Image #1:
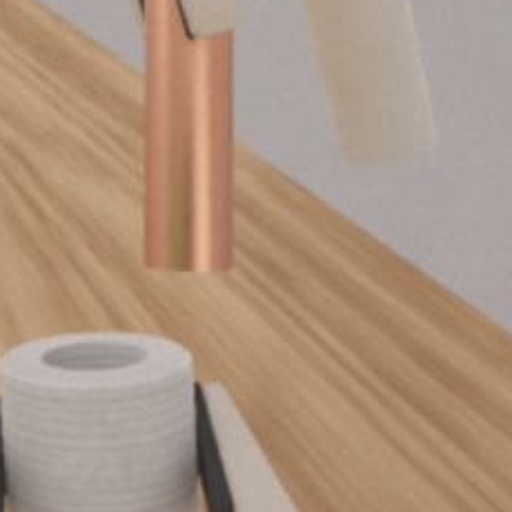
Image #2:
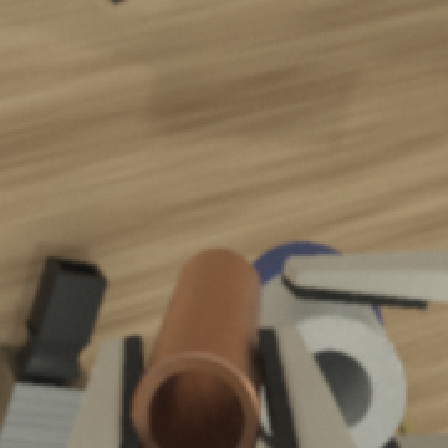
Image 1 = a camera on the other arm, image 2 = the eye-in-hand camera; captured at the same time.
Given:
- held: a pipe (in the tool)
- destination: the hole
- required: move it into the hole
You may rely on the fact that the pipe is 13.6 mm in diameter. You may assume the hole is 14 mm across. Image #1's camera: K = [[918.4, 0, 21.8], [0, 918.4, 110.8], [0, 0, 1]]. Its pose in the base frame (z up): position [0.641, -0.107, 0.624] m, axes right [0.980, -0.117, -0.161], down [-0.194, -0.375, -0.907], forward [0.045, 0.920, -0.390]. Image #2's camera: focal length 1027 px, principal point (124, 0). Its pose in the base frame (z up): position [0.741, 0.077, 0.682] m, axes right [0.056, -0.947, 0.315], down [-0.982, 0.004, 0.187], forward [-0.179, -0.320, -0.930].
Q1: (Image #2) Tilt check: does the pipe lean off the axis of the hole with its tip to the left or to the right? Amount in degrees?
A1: 3 degrees right
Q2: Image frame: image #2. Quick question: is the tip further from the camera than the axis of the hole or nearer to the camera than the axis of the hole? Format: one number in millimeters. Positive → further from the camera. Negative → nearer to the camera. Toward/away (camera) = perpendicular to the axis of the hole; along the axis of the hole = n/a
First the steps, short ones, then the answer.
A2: Image #2: tip at (218, 291), hole at (330, 391)
Image #1: tip at (188, 267), hole at (94, 355)
Let g be the gap along the axis, d the offset away from image #2's camera, and s the offset to the right in image #2
s ≈ -13.9 mm
In image #2 it looks -18.7 mm out along the axis: 0.4 g + 0.91 d + 0.09 s = -18.7
In image #1 it looks 12.5 mm out along the axis: 0.97 g - 0.1 d - 0.24 s = 12.5
Solving: g = 7.1 mm, d = -22.3 mm
Final answer: -22.3
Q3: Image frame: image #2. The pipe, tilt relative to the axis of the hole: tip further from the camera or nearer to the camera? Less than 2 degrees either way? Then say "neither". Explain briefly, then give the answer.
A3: Tip at (218, 291)
50 mm back along its center line: (199, 399)
If it were straight, that would be at (231, 436)
The difference has a component of 41.2 px nearer to the camera
At about 8.98 px/mm, that's 41.2 / 8.98 = 4.6 mm
Its back end leans asin(4.6 / 50) = 5° that way, so its tip points further from the camera
Final answer: further
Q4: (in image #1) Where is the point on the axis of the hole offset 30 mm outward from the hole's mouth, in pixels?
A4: (81, 126)
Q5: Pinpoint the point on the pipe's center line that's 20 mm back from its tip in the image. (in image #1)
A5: (188, 136)
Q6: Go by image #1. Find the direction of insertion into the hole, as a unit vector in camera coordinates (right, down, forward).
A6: [0.06, 1.00, 0.00]
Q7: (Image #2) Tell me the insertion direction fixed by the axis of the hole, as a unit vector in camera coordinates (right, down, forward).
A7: [0.06, -0.04, 1.00]
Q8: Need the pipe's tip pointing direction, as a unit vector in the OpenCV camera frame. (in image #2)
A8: [0.13, 0.04, 0.99]
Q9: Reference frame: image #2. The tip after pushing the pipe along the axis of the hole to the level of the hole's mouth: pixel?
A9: (217, 277)
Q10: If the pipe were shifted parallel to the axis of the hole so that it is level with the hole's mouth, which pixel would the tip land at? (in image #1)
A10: (191, 313)
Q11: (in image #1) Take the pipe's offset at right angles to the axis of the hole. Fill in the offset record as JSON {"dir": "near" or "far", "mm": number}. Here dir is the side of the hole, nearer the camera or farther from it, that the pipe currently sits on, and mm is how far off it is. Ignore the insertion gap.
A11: {"dir": "far", "mm": 22.3}
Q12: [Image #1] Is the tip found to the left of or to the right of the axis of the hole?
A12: right
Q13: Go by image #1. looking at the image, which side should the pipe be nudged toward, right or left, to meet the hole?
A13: left
